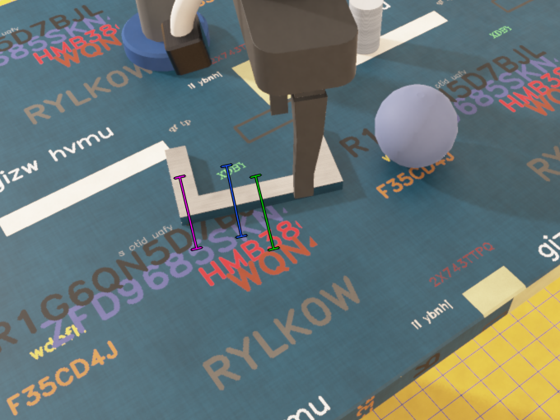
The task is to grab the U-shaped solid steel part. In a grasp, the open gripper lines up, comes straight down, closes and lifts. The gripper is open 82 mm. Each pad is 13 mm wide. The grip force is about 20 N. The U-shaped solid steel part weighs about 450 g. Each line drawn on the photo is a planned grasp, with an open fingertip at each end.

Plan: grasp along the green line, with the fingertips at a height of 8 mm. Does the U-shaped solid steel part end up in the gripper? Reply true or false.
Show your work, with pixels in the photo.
Open fingertips: [255, 176] and [273, 248]
Way in: clear.
The fingers overlap it by 3 mm from their tips.
Width at the pads: 18 mm
Once gripped, the pads press on it head-on.
Weight: about 450 g
Center of mass: [255, 179], 20 mm horizontally from the middle of where it's gripped
The pads can hold that.
Answer: true
